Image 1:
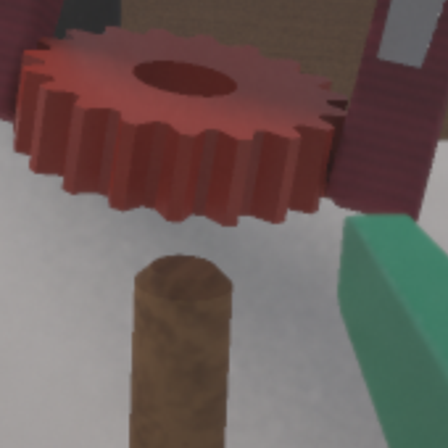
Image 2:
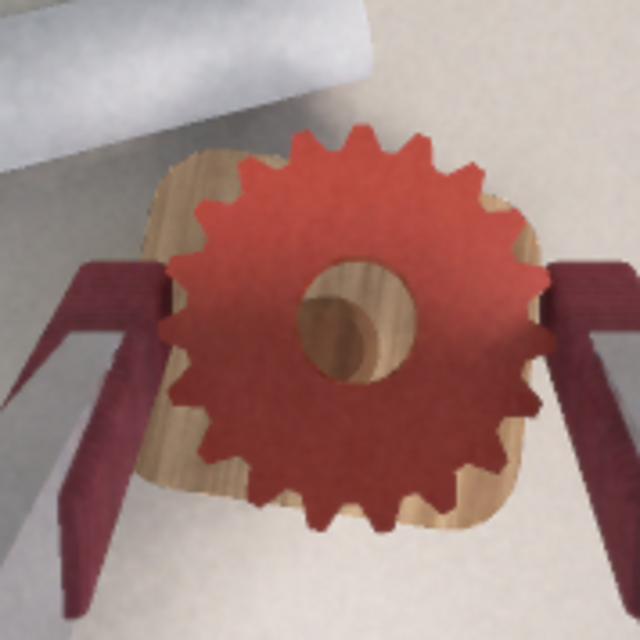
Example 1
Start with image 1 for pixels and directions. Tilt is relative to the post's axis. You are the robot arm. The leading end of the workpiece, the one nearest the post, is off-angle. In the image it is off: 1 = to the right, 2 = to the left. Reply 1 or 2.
2
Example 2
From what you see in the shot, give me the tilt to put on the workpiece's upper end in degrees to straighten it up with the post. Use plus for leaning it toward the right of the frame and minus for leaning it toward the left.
-7°
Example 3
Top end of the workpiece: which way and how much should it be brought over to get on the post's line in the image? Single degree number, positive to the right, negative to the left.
-7°
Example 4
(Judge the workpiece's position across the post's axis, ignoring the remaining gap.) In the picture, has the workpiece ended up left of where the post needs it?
Yes
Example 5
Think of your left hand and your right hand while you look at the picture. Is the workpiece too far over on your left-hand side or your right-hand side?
It's too far over on the left-hand side.
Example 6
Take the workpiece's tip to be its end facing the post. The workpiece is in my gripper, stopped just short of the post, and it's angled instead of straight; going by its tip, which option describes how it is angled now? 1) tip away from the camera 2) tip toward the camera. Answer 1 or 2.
1
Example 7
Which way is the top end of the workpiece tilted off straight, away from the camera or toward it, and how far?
Toward the camera, 3 degrees
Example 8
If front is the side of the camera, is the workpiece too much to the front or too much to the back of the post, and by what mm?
Too much to the front, 2.6 mm.
